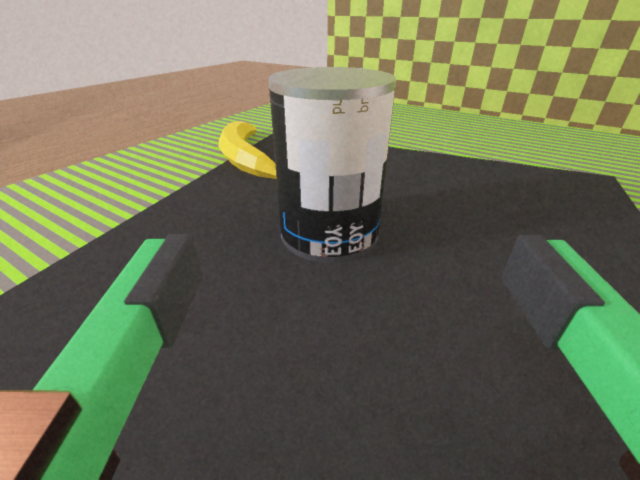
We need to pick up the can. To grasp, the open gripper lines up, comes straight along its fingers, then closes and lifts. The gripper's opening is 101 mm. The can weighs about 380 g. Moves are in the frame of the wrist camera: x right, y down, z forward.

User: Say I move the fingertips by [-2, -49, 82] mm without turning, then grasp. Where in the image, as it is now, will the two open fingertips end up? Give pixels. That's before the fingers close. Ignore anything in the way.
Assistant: [245, 163] and [423, 163]

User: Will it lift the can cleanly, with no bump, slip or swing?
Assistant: No.
